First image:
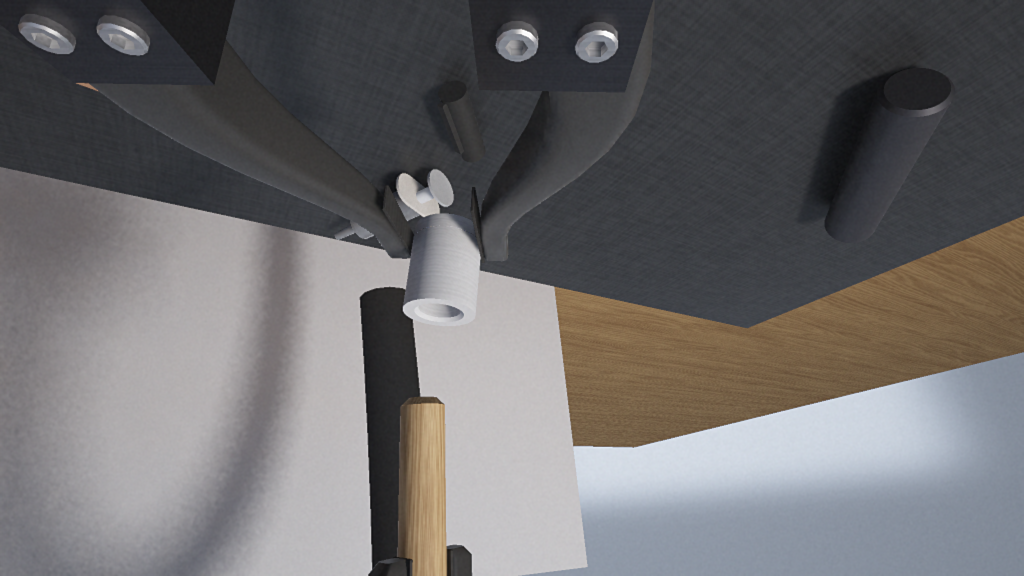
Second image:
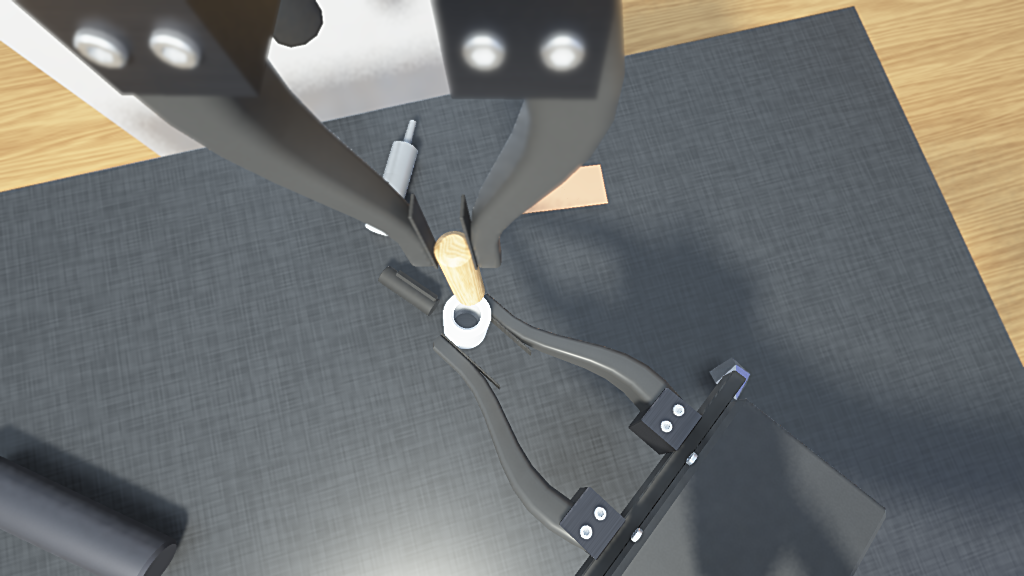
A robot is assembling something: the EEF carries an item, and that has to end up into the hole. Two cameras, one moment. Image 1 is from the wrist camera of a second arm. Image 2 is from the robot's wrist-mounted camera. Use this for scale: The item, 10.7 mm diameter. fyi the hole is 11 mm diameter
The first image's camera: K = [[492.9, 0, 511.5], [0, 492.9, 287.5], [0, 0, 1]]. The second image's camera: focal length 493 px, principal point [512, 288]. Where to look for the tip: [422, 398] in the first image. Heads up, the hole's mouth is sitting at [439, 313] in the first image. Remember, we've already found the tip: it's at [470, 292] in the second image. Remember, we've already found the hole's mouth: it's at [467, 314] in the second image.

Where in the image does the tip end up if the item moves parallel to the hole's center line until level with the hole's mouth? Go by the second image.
[467, 308]
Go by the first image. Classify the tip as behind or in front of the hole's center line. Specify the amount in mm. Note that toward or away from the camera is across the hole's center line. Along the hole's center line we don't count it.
behind, 1.7 mm
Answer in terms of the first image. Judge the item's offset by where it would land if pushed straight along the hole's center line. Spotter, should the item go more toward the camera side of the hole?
Yes
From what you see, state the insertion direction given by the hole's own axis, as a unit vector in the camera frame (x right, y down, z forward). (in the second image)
[-0.12, 0.30, 0.95]
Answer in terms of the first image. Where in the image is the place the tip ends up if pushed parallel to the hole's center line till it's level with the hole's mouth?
[433, 315]
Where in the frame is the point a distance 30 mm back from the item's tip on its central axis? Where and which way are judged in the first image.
[422, 533]
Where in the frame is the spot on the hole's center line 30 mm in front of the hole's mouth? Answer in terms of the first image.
[425, 431]
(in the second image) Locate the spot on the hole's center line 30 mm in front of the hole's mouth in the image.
[470, 292]
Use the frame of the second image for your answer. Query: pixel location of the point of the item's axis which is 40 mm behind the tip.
[454, 250]
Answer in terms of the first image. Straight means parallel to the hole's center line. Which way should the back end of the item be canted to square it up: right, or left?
It should be canted left.
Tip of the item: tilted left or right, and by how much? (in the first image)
Left by 7°
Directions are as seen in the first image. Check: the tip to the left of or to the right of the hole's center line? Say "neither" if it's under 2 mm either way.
neither
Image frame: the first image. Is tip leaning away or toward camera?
toward
